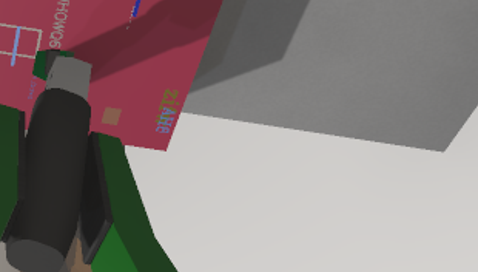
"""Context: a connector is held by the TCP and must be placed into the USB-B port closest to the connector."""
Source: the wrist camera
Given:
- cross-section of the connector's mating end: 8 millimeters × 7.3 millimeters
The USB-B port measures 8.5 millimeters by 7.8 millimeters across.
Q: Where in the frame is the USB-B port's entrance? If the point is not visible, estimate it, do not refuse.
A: (52, 65)
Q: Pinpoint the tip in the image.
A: (68, 71)
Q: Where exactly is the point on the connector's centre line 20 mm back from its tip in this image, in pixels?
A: (56, 138)
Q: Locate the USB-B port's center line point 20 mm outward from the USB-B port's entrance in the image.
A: (51, 129)
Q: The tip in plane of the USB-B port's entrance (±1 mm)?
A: yes
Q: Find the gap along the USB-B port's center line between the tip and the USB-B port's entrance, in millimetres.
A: 1
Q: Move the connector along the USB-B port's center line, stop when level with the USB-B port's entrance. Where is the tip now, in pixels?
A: (68, 69)
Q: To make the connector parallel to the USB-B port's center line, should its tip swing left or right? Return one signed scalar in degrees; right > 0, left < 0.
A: -7
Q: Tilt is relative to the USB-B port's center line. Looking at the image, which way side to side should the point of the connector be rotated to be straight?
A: Left
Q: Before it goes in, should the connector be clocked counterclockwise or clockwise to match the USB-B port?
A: counterclockwise
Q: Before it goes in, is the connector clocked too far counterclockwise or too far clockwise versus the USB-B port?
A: clockwise
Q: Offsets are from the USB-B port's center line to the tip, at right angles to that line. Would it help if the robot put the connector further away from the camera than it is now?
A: No
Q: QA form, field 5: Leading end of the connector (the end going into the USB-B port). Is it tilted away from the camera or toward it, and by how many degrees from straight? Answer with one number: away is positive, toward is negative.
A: -2°
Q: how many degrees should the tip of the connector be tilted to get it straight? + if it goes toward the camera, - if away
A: -2°
